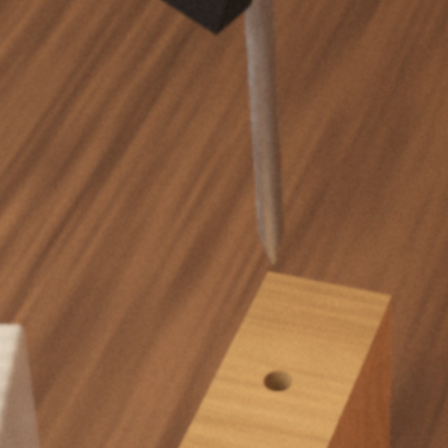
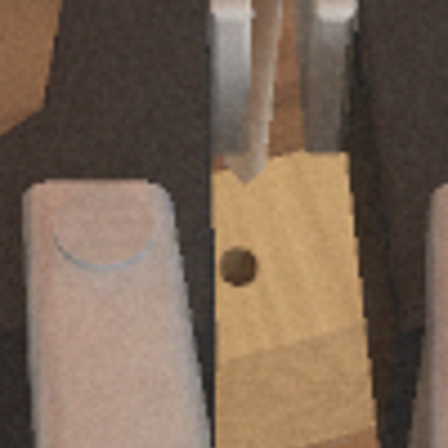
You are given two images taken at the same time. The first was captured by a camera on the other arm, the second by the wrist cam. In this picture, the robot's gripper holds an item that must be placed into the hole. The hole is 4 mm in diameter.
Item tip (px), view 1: (273, 262)
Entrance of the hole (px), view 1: (278, 381)
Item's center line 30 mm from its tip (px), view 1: (262, 62)
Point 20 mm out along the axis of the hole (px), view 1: (271, 271)
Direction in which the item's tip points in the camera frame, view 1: [0.04, 0.67, 0.74]
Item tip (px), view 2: (244, 182)
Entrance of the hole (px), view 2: (238, 266)
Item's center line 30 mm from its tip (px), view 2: (256, 25)
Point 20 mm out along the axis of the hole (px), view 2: (244, 190)
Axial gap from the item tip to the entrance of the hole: 21.4 mm
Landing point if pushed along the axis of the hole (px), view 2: (237, 264)
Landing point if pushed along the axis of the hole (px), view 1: (279, 381)
